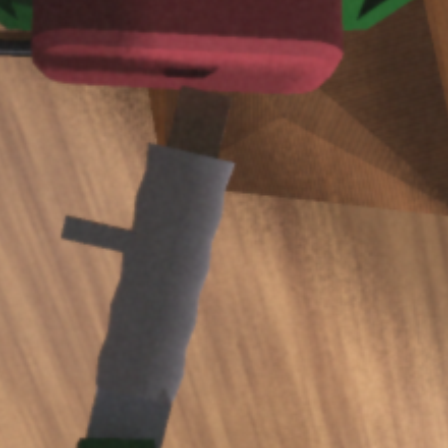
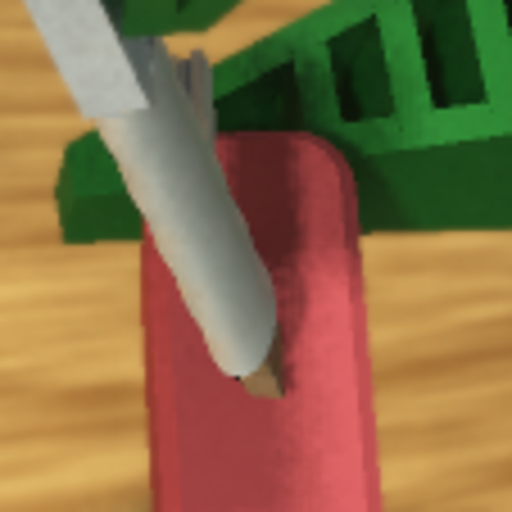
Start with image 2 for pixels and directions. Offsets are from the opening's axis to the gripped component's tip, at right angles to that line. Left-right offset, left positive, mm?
-1 mm

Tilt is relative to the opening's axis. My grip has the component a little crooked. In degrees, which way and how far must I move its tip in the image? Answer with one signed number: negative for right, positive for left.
19°

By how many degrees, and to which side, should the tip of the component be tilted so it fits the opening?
19° to the left

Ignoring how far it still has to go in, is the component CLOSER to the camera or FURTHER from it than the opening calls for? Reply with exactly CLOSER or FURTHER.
CLOSER

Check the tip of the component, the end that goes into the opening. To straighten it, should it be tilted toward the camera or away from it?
Away from it

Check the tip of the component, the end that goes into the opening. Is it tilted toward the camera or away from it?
Toward the camera
